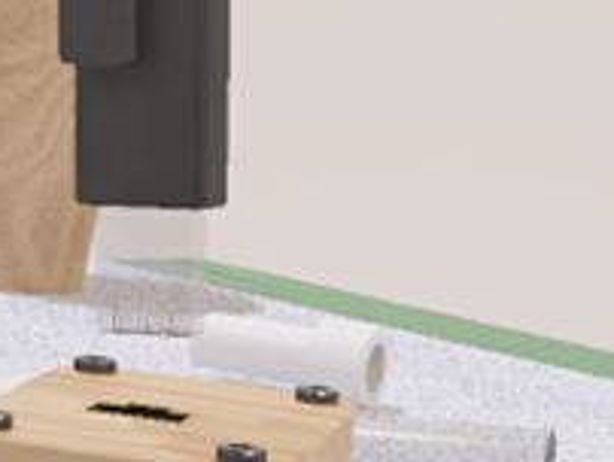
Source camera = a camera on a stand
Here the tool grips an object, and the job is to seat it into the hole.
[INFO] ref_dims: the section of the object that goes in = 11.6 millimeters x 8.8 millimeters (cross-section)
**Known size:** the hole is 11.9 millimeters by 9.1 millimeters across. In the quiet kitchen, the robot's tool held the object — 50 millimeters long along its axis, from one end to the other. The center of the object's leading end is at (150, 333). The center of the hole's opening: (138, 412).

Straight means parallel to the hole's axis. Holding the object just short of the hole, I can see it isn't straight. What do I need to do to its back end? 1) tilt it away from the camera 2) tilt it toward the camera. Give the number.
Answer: 2
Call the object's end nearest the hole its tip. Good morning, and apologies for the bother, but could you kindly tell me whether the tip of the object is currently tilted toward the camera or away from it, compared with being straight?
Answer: Toward
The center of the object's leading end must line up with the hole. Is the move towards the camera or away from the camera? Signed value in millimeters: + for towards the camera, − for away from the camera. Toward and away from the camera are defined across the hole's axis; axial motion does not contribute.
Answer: +2.7
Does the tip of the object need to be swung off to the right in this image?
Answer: No.
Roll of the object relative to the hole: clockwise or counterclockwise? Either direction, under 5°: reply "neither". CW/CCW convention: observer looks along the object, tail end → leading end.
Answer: neither
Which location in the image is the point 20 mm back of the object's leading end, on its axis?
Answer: (152, 163)
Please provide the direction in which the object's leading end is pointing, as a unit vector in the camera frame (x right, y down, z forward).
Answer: [-0.04, 0.98, 0.21]
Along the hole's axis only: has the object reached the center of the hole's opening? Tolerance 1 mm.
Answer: no
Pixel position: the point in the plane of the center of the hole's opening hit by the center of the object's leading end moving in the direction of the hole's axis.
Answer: (144, 409)
